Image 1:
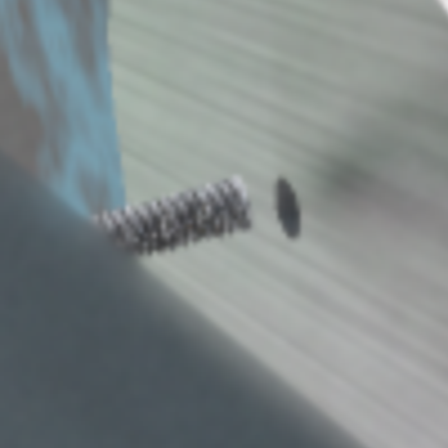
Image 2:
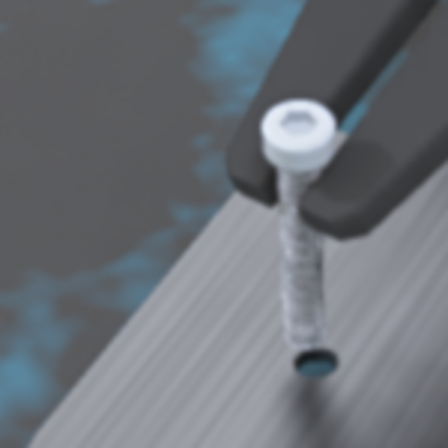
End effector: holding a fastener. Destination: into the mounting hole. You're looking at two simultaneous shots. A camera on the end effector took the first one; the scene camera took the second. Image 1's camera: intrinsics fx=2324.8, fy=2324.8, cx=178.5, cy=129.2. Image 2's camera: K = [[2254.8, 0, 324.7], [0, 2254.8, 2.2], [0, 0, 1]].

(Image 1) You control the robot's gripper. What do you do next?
Swing the fastener's tail end 3 deg toward the top of the picture and 9 deg nearer to the camera, pivoting on its tip. Shift the fastener 1.0 mm toward the bottom of the picture. Then guide it straight in.
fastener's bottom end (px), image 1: (245, 202)
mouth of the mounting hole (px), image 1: (287, 208)
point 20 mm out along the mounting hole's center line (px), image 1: (12, 269)
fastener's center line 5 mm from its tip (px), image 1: (175, 221)
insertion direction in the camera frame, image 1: [0.93, -0.19, 0.31]
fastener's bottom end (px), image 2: (304, 334)
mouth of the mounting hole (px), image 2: (316, 362)
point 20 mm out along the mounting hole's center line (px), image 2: (307, 194)
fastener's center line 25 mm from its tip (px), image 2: (299, 147)
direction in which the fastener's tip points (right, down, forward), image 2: [0.01, 0.75, 0.66]
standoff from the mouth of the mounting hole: 3.1 mm
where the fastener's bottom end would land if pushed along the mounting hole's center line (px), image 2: (306, 359)
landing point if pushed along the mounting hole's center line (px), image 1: (286, 193)
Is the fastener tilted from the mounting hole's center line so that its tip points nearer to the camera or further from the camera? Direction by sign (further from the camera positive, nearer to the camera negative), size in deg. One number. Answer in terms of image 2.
9
